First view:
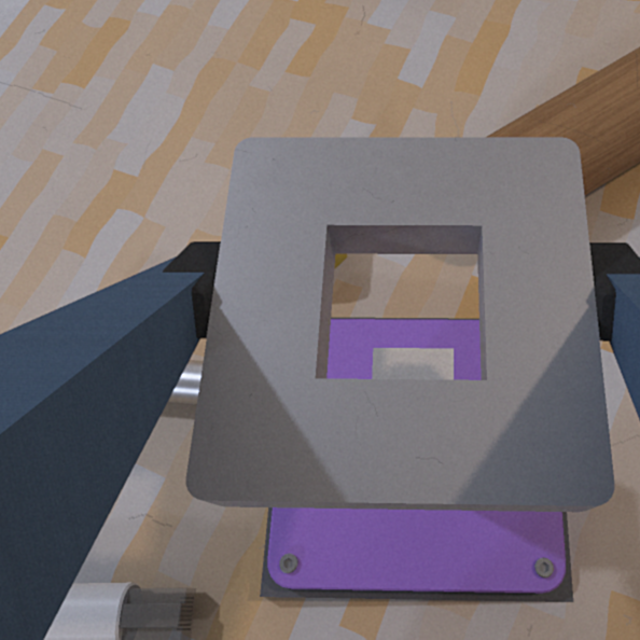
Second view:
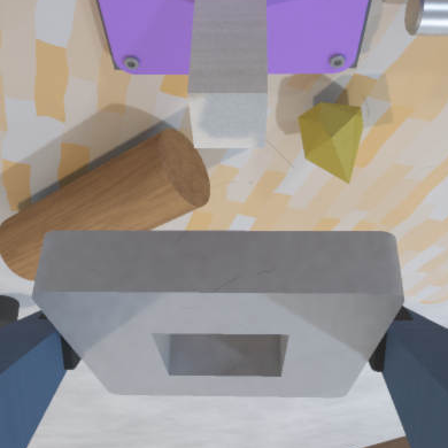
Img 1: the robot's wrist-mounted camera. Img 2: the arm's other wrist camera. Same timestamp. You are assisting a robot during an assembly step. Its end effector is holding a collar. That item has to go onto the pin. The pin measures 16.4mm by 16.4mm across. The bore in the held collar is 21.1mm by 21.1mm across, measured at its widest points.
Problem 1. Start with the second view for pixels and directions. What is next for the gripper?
It's lined up and straight, so slide it straight on.
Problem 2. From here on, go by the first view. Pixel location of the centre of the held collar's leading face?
[404, 322]
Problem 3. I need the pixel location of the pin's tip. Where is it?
[412, 388]
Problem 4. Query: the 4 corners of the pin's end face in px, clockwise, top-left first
[373, 347], [453, 348], [454, 430], [369, 429]
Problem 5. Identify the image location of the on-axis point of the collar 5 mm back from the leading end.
[403, 310]
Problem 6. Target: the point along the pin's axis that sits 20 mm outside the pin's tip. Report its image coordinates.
[410, 361]
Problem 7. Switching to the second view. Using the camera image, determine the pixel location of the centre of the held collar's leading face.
[224, 305]
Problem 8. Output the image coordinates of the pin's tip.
[228, 122]
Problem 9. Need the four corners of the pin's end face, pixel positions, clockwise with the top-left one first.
[187, 93], [267, 92], [265, 148], [194, 148]
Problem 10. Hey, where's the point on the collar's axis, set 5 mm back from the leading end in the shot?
[223, 331]
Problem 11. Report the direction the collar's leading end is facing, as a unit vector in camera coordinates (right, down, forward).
[0.02, -0.89, 0.45]
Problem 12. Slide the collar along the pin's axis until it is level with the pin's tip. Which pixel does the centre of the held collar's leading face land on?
[229, 119]
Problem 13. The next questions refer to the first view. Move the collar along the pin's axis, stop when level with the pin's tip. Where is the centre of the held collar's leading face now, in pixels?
[411, 393]
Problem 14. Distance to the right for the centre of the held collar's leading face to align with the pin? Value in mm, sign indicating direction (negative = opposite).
0
